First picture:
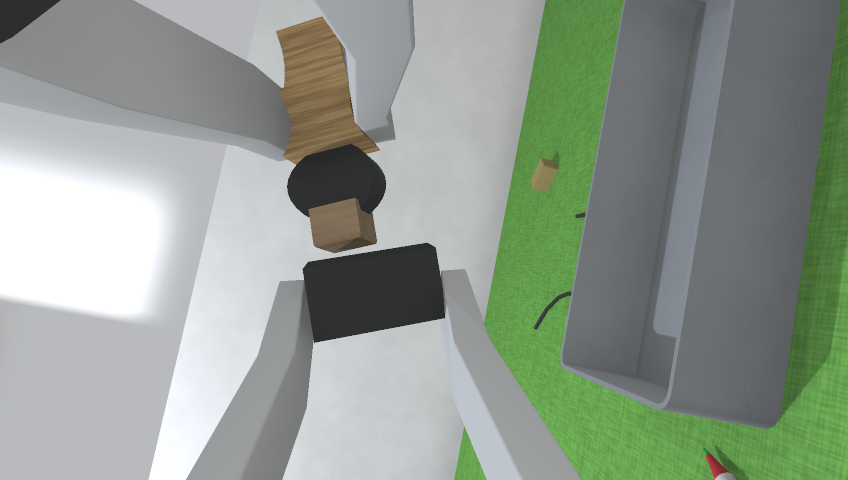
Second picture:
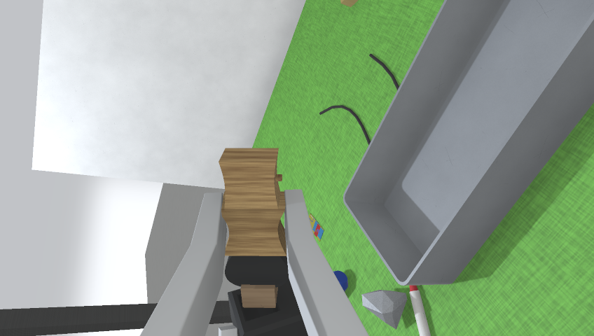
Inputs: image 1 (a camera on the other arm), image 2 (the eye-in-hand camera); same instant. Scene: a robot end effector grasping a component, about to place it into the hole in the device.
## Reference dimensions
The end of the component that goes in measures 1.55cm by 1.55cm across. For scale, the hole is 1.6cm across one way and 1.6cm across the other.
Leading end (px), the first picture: [346, 245]
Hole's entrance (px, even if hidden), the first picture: [343, 258]
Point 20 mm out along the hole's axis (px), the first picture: [333, 196]
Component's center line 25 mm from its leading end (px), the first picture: [335, 171]
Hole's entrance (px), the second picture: [258, 301]
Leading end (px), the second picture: [261, 296]
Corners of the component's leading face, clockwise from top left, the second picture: [248, 285], [277, 285], [274, 307], [243, 307]
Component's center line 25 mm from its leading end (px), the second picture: [257, 255]
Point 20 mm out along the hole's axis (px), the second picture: [256, 274]
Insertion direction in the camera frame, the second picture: [-0.01, 0.83, 0.56]
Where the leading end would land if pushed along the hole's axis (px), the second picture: [261, 301]
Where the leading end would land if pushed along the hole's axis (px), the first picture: [348, 257]
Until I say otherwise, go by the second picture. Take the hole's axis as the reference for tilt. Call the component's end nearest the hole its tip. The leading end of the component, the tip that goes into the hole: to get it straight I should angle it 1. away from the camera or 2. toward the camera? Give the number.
1
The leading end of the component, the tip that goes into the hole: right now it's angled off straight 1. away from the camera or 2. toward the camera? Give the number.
2
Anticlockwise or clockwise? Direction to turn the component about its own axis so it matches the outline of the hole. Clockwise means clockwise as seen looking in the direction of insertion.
Anticlockwise
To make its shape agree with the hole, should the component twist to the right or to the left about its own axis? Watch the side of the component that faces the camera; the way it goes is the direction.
Right
